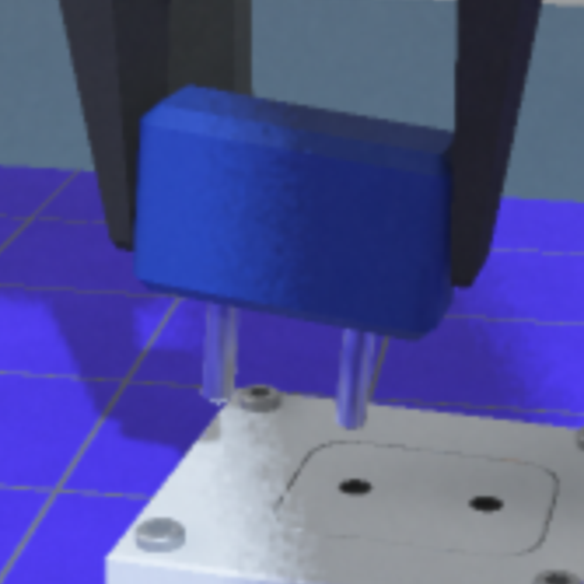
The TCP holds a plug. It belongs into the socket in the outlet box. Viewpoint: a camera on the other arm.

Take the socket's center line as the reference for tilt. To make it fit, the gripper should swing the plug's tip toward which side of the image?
Right

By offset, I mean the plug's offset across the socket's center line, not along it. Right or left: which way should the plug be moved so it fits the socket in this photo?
right

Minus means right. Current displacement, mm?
19.4 mm

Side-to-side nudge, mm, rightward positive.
19.4 mm
